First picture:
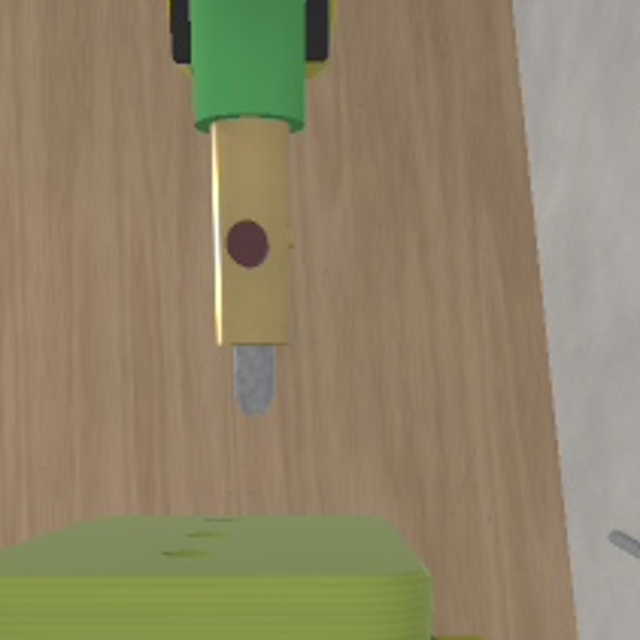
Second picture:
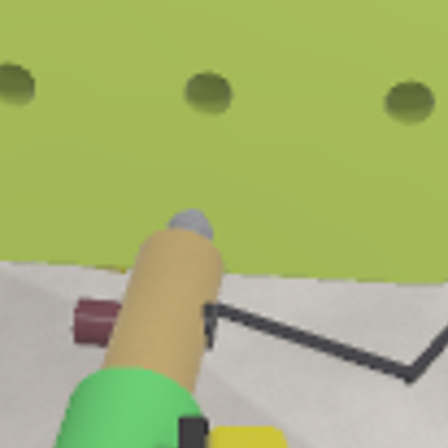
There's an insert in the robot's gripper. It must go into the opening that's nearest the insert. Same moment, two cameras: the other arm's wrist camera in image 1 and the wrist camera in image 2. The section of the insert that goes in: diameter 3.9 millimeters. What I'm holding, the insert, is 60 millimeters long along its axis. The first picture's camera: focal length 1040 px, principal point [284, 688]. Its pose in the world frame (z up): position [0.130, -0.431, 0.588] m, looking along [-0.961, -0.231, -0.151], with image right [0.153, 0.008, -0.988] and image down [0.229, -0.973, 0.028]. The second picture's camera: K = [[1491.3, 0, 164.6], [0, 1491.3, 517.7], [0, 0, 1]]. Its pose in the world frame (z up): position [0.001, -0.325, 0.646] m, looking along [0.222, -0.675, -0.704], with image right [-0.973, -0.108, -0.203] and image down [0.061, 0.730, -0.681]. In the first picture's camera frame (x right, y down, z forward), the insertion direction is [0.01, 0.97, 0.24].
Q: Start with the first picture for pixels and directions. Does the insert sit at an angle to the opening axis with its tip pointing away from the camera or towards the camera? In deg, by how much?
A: 4° away
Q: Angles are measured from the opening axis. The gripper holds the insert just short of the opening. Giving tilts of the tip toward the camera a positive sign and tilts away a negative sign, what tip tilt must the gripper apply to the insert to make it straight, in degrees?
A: +4°
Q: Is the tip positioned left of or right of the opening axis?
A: Right
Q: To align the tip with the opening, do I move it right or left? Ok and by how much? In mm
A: 5 mm left
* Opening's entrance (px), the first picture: [207, 534]
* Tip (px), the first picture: [253, 413]
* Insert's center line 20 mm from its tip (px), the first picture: [250, 189]
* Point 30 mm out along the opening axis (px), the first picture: [199, 213]
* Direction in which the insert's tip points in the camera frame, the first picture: [0.01, 0.95, 0.30]
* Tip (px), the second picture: [193, 219]
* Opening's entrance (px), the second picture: [208, 94]
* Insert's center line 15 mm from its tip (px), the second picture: [161, 331]
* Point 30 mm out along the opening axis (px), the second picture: [169, 308]
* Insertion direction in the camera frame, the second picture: [0.11, -0.72, 0.68]
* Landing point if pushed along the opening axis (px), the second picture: [206, 142]
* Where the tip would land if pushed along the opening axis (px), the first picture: [255, 534]
